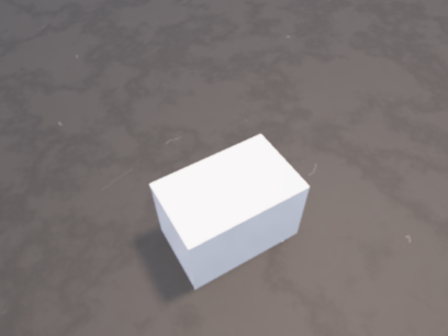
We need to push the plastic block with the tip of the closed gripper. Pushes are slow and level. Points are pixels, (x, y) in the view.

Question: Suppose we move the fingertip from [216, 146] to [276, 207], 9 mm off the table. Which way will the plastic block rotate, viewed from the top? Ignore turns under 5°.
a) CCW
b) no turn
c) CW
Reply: c
